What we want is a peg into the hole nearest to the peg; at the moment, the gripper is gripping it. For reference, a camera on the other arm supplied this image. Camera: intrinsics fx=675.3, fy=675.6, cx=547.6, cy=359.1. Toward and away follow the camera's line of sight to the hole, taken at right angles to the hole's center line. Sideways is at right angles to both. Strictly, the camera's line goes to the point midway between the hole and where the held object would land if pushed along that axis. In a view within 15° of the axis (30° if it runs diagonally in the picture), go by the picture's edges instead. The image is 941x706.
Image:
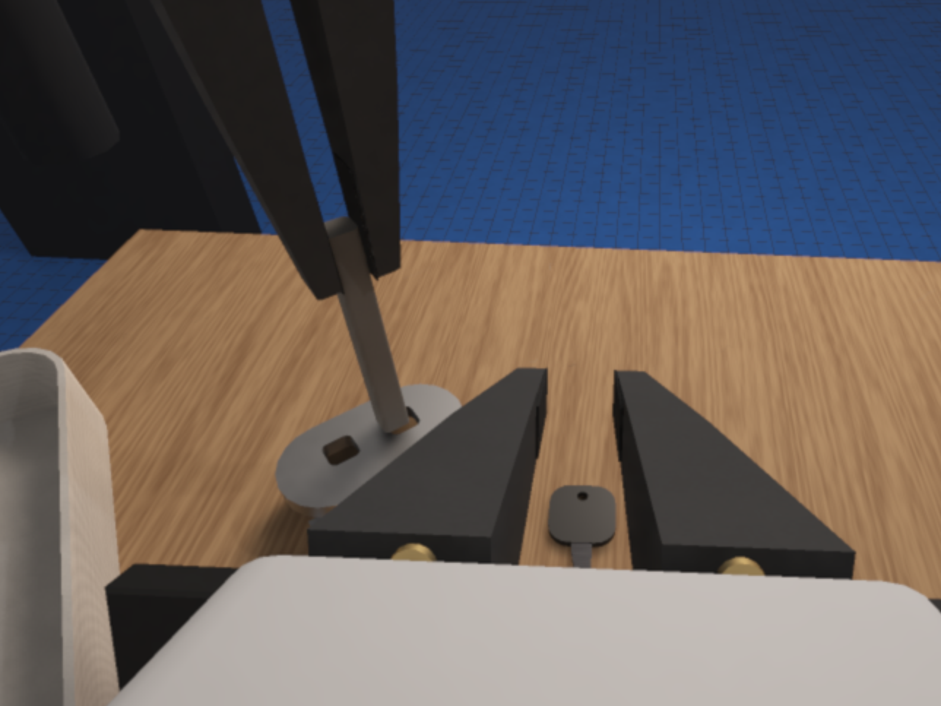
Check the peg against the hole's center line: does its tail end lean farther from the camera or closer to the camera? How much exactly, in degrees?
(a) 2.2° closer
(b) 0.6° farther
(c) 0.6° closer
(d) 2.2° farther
d
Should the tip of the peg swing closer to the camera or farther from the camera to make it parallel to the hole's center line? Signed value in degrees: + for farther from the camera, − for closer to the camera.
+2.2
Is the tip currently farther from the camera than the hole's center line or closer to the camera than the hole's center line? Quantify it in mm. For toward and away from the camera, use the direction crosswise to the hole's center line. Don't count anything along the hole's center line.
closer, 0.8 mm
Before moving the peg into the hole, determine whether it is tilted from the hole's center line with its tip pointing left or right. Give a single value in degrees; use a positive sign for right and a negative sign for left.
+0.3
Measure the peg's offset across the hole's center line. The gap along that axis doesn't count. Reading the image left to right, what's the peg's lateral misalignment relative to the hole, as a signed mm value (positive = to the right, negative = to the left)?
-3.0 mm
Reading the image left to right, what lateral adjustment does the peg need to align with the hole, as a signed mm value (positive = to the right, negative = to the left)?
+3.0 mm
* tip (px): (392, 420)
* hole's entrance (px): (401, 420)
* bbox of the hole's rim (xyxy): [380, 404, 422, 436]
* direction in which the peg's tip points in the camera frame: [0.05, 0.75, 0.66]
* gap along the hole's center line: 2.1 mm
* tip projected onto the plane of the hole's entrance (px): (393, 424)
